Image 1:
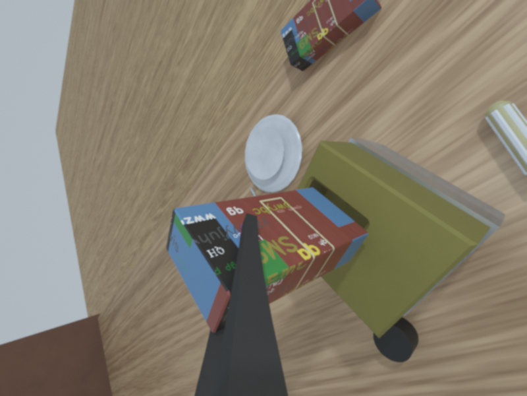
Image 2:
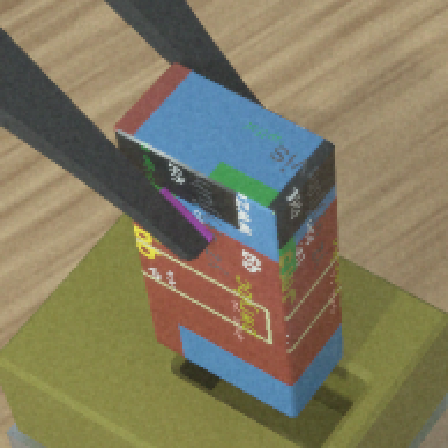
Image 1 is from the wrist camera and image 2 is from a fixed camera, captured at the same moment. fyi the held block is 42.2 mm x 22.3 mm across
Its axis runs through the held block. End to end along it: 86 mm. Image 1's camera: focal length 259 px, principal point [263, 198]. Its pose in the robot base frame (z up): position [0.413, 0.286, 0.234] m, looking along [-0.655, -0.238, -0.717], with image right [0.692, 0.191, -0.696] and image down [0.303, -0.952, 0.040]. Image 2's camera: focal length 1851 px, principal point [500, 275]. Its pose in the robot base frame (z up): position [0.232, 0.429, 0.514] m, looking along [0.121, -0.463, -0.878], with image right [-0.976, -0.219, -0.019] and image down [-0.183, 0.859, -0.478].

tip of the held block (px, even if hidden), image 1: [329, 222]
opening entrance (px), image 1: [328, 214]
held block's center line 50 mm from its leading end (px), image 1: [265, 243]
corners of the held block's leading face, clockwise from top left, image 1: [312, 187], [368, 233], [348, 261], [298, 214]
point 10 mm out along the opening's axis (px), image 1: [318, 216]
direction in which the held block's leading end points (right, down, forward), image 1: [0.74, -0.12, 0.66]
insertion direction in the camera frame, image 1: [0.73, -0.12, 0.67]
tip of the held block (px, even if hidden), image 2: [249, 347]
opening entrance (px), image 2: [272, 373]
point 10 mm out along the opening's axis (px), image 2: [269, 352]
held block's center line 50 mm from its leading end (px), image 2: [235, 233]
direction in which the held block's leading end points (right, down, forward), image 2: [-0.05, 0.55, 0.83]
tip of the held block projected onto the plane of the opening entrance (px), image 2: [251, 361]
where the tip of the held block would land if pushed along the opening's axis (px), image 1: [335, 220]
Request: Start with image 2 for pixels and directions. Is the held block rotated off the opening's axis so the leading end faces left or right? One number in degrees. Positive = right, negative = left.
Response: -1
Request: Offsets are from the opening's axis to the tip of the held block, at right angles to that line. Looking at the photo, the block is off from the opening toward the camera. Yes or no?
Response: No
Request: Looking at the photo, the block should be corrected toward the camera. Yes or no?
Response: Yes
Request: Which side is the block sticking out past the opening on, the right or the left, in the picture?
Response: left
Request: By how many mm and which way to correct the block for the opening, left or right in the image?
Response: 4.6 mm right
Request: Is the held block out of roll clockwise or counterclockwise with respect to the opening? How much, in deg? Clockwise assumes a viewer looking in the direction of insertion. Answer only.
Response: counterclockwise, 1°
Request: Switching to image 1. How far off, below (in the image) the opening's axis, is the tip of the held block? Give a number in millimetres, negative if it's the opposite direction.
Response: 5.2
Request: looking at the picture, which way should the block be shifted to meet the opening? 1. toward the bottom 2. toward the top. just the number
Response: 2
